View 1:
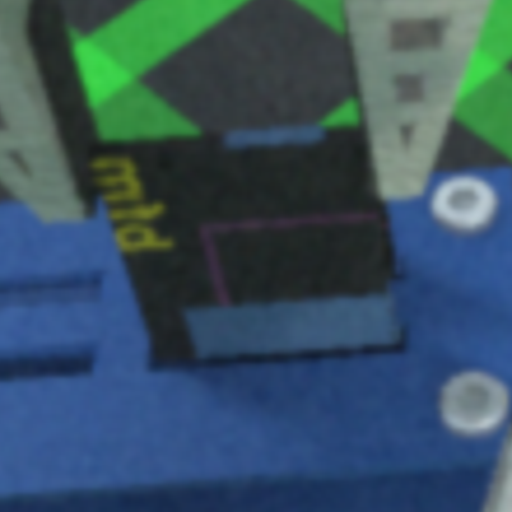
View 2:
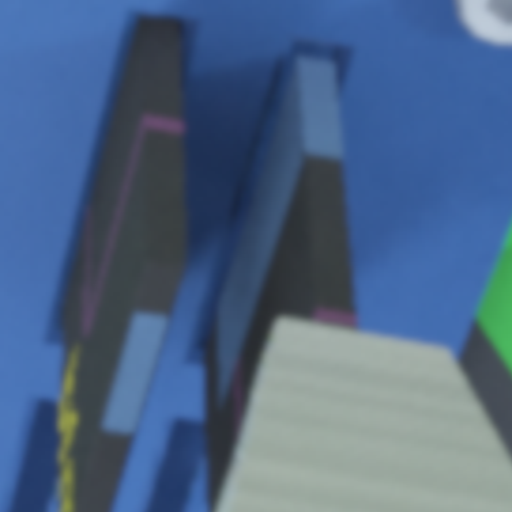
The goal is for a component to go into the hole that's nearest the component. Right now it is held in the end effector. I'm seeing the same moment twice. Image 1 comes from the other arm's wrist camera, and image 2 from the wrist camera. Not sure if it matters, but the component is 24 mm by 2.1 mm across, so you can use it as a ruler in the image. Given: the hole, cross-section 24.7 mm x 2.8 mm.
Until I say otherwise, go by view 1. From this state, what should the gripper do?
It's lined up and straight, so slide it straight in.
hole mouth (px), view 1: (278, 345)
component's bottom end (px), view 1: (277, 344)
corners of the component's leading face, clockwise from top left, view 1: (157, 344), (397, 326), (397, 344), (156, 362)
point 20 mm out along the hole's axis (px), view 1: (248, 225)
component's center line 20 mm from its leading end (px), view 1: (247, 222)
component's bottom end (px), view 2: (264, 216)
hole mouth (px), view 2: (264, 213)
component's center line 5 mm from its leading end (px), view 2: (267, 273)
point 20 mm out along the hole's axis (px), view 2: (281, 462)
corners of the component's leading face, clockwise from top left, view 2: (297, 54), (333, 60), (234, 361), (202, 356)
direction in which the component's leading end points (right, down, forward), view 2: [-0.04, -0.69, 0.72]
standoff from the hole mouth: 0.2 mm
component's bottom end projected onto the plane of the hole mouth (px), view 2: (264, 214)
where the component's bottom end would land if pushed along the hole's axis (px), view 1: (277, 345)
